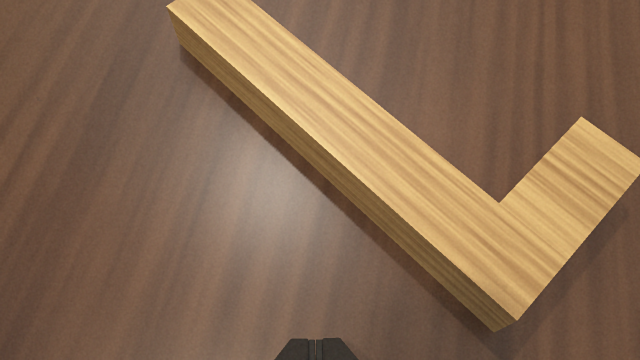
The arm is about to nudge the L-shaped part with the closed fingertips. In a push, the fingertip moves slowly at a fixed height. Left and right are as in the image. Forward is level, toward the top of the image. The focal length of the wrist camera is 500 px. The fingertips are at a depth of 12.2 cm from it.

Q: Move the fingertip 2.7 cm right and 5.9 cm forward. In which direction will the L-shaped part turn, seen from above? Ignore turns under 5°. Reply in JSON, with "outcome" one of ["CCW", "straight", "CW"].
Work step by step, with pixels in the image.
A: The push goes from [315, 358] to [407, 148].
In the image, it goes mostly up.
The center of mass is at [386, 146]. Projected to the push's height, it's at [388, 139].
The push's line passes right of the center of mass.
Pushing up, right of the center of mass, turns it counterclockwise.
Answer: {"outcome": "CCW"}
